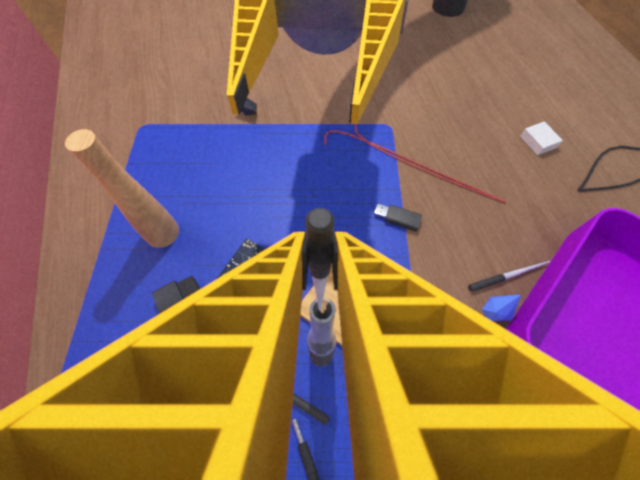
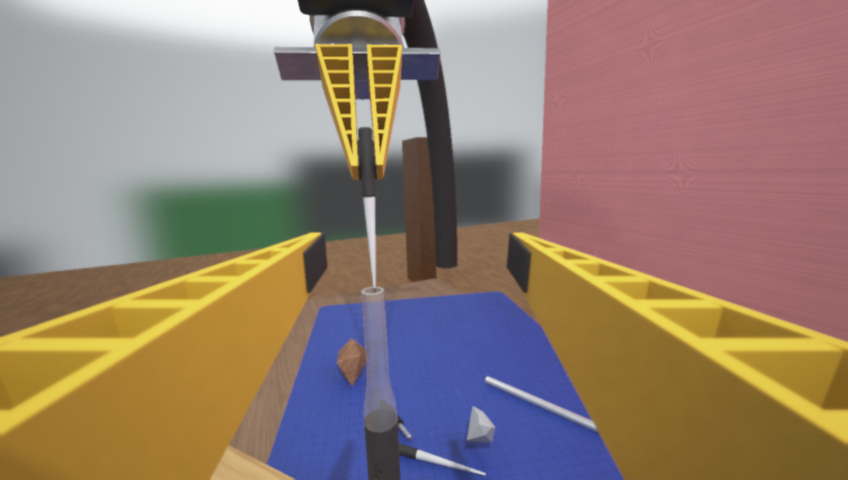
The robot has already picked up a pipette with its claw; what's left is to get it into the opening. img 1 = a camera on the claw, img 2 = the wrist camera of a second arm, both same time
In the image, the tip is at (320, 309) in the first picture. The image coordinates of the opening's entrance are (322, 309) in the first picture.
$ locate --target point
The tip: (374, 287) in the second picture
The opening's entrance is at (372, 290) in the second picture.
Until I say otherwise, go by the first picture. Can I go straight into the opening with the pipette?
Yes. It's lined up and straight, so push it straight in.
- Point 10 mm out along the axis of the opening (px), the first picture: (322, 303)
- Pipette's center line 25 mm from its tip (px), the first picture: (320, 293)
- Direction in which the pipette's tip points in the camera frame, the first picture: [0.00, 0.44, 0.90]
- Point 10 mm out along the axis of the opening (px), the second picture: (371, 273)
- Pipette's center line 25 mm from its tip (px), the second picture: (372, 244)
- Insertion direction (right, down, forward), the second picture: [0.03, 0.98, 0.20]
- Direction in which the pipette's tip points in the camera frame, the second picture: [0.03, 0.98, 0.20]
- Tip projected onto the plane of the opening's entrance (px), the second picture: (374, 290)
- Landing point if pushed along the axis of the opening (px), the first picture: (320, 309)
